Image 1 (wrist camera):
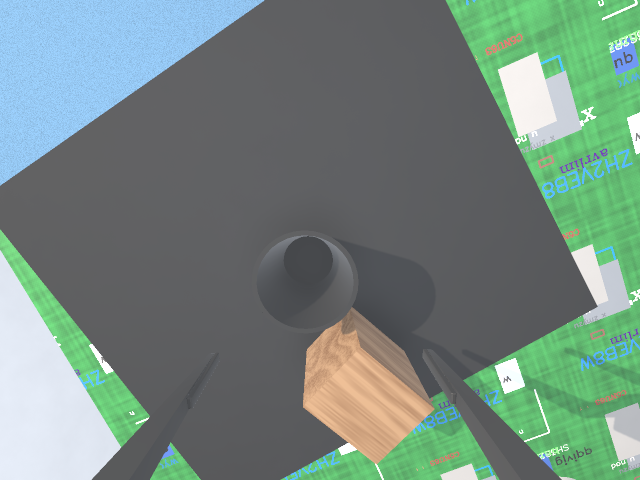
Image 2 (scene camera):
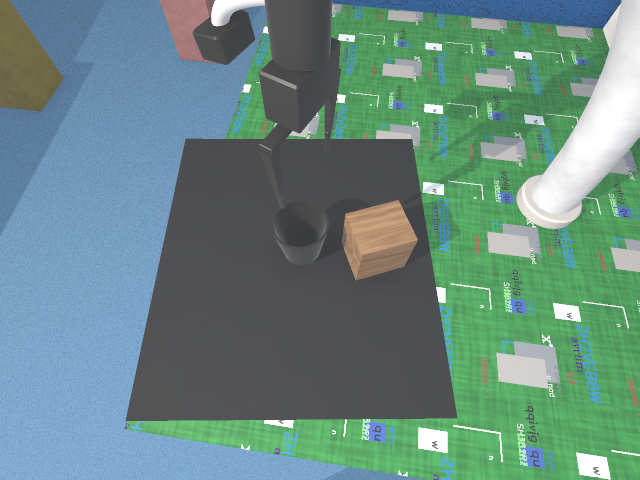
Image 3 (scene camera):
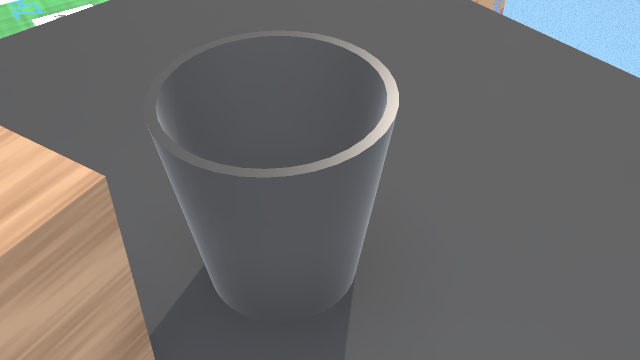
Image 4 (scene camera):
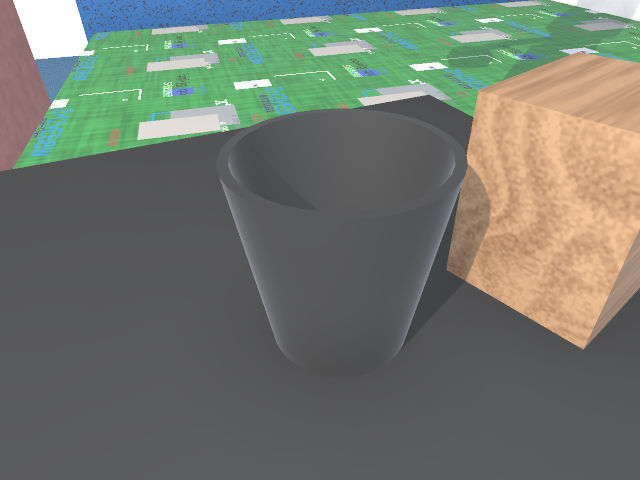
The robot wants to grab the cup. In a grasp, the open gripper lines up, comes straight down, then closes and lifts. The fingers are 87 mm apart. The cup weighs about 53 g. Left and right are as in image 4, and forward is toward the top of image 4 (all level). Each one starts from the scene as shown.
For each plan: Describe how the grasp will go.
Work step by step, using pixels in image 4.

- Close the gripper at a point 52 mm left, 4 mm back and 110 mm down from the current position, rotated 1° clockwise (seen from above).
Open fingertips: [149, 290] and [240, 152]
Their height above the table: 52 mm
Way in: clear.
Between the pads: nothing. They close 7 mm to the side of it.
Answer: The fingers miss it, and close on air.

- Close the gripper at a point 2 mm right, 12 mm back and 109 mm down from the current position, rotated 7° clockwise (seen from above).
Open fingertips: [333, 303] and [382, 157]
Their height above the table: 53 mm
Way in: clear.
The fingers overlap it by 22 mm from their tips.
Width at the pads: 73 mm
Once gripped, the pads press on it about 10° from head-on.
Weight: about 53 g
Center of mass: [339, 254], 8 mm horizontally from the middle of where it's gripped
The pads can hold that.
Answer: It's held firmly, and lifts cleanly.

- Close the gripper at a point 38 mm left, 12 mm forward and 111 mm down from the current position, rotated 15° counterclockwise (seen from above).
Open fingertips: [250, 138] and [254, 254]
Their height above the table: 51 mm
Way in: a finger hits the cup at [246, 189].
Answer: A finger hits the cup on the way in.

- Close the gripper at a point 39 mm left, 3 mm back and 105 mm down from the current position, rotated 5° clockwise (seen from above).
Open fingertips: [185, 272] and [277, 140]
Their height above the table: 57 mm
Way in: clear.
The fingers overlap it by 17 mm from their tips.
They meet a corner or a slope.
That's too steep for friction to hold.
Answer: It slips out as the fingers close.

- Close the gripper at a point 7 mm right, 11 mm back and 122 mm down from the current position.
Open fingertips: [370, 338] and [378, 183]
Their height above the table: 40 mm
Way in: clear.
The fingers overlap it by 34 mm from their tips.
Width at the pads: 69 mm
Once gripped, the pads press on it about 20° from head-on.
Weight: about 53 g
Center of mass: [339, 254], 12 mm horizontally from the middle of where it's gripped
The pads can hold that.
Answer: It's held firmly, and lifts cleanly.

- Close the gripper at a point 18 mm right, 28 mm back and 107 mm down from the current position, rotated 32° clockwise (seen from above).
Open fingertips: [328, 317] and [482, 179]
Their height above the table: 55 mm
Way in: clear.
The fingers overlap it by 19 mm from their tips.
They meet a corner or a slope.
That's too steep for friction to hold.
Answer: It slips out as the fingers close.
